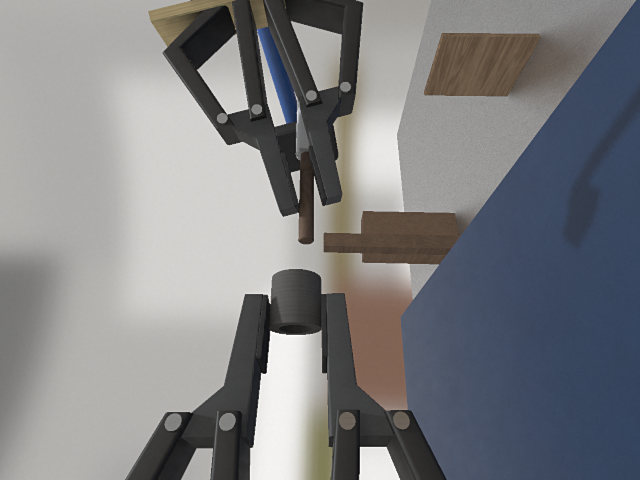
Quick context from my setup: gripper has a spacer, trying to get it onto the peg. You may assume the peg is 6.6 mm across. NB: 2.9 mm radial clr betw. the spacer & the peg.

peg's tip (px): (306, 241)
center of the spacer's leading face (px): (296, 278)
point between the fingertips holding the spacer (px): (295, 304)
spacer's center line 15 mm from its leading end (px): (295, 315)
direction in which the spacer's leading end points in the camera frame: [-0.01, -0.88, 0.47]
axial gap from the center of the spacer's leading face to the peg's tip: 16.0 mm
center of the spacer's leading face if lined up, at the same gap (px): (305, 277)
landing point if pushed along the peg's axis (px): (297, 242)

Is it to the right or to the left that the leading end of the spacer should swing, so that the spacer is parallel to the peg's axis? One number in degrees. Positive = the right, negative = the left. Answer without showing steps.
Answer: 0

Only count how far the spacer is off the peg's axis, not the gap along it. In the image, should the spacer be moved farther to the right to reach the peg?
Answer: Yes
